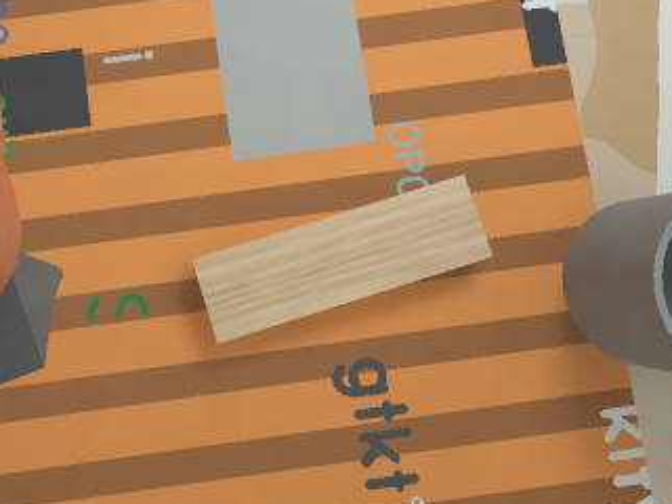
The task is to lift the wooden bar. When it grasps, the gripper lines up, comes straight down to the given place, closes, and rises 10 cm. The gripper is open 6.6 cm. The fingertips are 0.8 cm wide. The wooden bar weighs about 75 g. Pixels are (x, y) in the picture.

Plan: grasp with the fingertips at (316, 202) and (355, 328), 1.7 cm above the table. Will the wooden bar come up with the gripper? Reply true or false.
true
